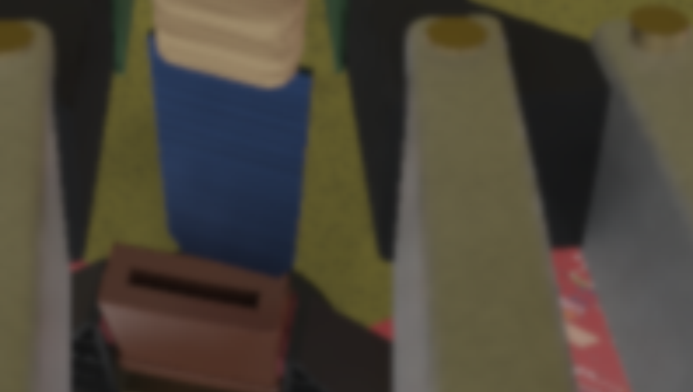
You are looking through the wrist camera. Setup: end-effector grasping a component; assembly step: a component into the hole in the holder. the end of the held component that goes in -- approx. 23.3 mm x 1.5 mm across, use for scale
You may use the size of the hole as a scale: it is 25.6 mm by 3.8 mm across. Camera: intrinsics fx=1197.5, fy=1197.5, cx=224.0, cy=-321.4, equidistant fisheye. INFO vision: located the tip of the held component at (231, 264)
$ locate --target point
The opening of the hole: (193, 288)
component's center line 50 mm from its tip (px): (230, 130)
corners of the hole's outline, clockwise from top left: (130, 267), (261, 291), (257, 309), (126, 284)
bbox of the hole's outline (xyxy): [126, 267, 261, 309]
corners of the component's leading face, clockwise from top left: (184, 249), (279, 275), (278, 279), (183, 253)
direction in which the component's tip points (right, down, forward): [0.01, 0.79, 0.61]
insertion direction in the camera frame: [0.04, 0.73, 0.69]
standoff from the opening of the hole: 12 mm
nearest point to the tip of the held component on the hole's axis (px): (189, 269)
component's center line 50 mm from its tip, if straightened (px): (220, 158)
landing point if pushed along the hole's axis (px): (233, 283)
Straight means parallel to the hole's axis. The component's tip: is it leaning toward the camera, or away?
toward
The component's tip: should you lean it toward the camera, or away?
away
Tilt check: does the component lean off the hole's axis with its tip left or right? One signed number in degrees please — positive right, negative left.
-2
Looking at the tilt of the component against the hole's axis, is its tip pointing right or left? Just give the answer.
left
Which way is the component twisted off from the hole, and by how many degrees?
Clockwise, 6°
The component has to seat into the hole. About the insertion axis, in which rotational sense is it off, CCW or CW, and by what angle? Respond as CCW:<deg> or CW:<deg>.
CW:6
